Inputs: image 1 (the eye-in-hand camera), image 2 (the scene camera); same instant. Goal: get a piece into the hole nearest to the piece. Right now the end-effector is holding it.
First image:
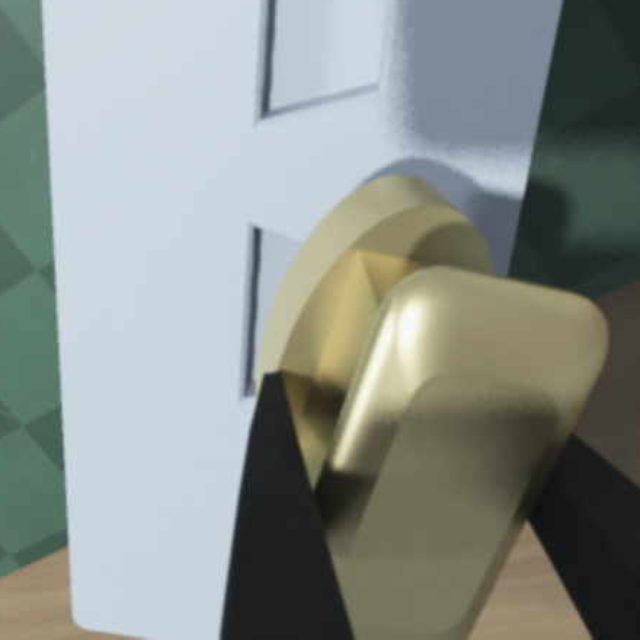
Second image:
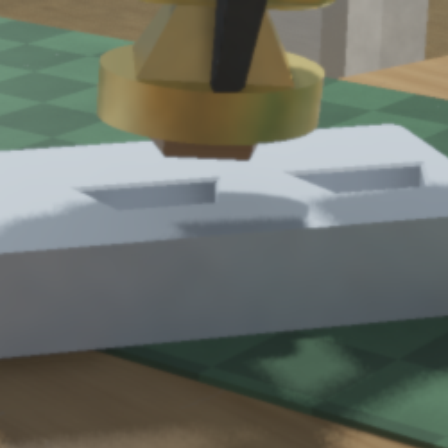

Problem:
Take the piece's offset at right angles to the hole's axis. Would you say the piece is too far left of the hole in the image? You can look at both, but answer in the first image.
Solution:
No

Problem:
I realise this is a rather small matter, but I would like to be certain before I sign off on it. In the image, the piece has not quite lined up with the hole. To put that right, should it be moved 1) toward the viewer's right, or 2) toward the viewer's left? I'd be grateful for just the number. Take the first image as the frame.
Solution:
2

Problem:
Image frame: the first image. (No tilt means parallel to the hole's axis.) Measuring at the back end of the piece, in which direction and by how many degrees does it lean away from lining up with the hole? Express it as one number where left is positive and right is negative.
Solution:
-11°

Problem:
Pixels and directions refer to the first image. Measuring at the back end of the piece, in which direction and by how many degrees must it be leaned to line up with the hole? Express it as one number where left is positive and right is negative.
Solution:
+11°

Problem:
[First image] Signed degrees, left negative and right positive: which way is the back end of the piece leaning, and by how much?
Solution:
+11°

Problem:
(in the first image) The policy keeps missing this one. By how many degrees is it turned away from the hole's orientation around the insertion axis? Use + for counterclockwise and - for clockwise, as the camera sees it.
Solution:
-12°

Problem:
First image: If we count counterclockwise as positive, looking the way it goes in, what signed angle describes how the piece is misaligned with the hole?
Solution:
-12°

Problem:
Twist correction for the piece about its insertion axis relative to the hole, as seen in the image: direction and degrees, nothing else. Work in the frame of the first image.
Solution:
counterclockwise 12°

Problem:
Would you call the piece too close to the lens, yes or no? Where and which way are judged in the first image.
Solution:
Yes

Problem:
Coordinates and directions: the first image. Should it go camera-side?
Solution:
No.

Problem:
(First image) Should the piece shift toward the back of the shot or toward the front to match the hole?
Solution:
Toward the back
